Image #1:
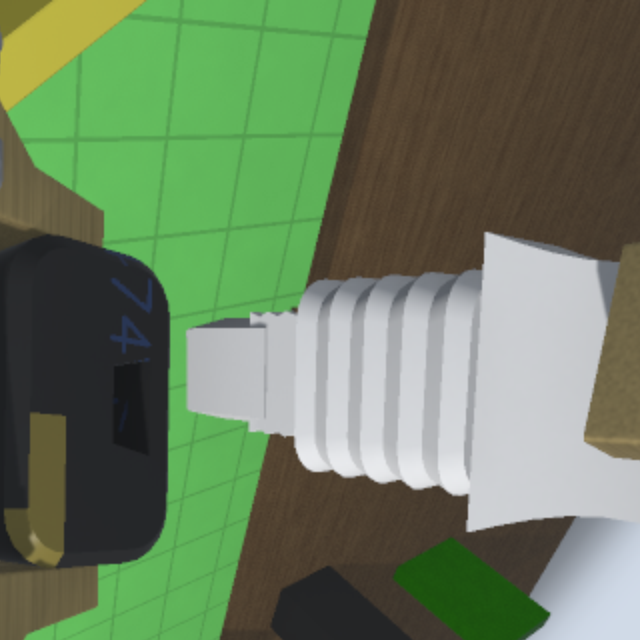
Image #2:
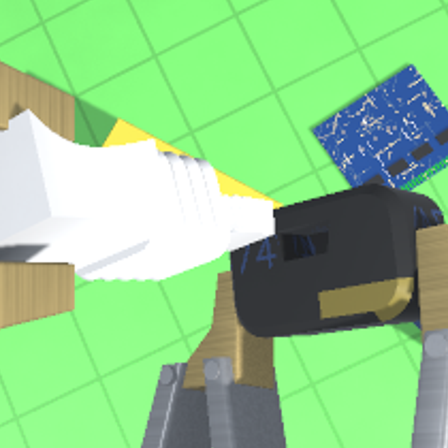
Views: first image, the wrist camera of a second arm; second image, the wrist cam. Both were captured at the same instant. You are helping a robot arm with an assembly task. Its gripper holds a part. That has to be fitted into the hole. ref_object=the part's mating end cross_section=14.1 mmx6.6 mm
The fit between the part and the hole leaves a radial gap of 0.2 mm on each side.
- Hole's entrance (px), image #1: (132, 406)
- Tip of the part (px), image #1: (203, 369)
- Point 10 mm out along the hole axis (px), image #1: (177, 401)
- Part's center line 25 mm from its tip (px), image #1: (344, 376)
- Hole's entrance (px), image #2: (303, 241)
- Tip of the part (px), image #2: (249, 228)
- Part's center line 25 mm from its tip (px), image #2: (178, 220)
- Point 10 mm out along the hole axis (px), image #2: (275, 238)
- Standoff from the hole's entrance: 12.1 mm
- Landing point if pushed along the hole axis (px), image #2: (284, 231)
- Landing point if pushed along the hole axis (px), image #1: (148, 376)
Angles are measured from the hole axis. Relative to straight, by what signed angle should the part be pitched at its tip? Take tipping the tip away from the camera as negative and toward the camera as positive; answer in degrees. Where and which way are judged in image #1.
+4°
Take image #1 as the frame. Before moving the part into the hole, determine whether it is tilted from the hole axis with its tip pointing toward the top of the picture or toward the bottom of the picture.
Up
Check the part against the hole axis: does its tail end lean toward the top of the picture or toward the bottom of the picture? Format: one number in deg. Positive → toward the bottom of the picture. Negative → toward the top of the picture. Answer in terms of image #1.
7
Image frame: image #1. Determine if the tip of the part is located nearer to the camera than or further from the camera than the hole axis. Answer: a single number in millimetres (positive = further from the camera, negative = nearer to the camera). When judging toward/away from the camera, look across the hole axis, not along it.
3.8
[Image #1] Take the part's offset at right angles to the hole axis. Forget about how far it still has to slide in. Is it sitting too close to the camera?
No
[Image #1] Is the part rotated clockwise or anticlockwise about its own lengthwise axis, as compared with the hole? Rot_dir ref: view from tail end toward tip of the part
Anticlockwise
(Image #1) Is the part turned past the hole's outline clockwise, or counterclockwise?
counterclockwise
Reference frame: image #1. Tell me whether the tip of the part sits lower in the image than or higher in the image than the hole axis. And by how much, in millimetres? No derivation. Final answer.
4.0 mm higher
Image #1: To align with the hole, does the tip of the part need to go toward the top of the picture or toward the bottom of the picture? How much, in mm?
4.0 mm down
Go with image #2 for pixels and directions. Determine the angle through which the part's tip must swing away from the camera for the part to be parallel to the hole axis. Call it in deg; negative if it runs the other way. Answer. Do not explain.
-8
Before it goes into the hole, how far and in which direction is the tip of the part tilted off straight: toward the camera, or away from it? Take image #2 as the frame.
8° away from the camera
